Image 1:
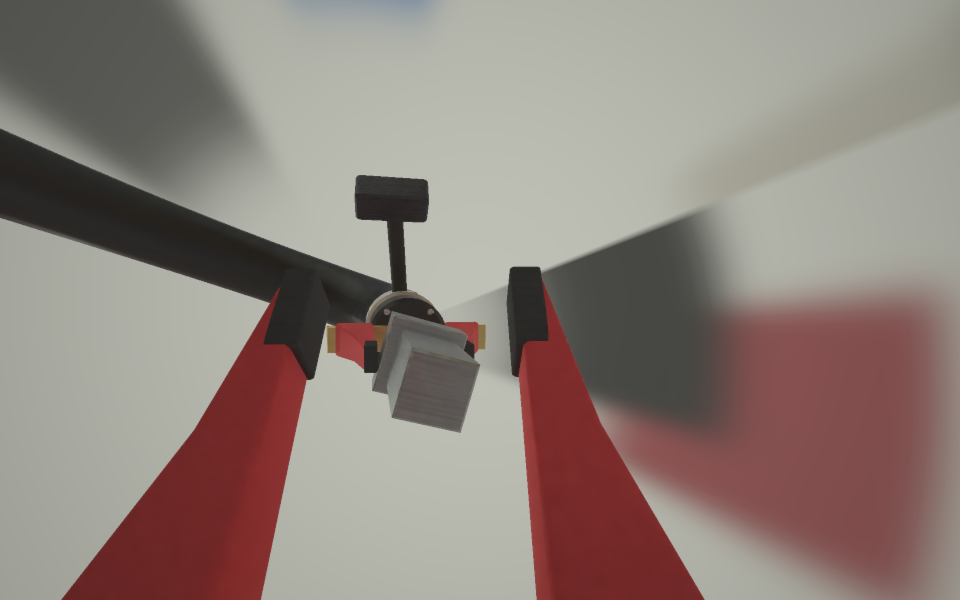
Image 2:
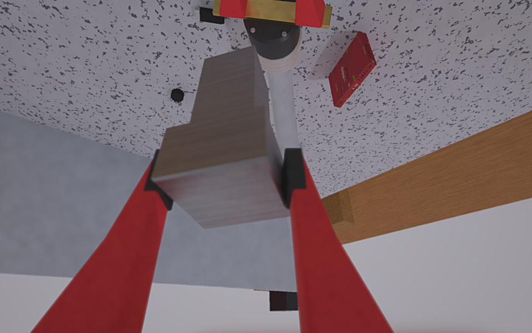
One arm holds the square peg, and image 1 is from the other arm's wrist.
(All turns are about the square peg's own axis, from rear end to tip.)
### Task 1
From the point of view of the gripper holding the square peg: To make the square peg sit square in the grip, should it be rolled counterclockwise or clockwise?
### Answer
clockwise

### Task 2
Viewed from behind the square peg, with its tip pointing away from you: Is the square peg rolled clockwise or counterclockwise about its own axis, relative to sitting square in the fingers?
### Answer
counterclockwise
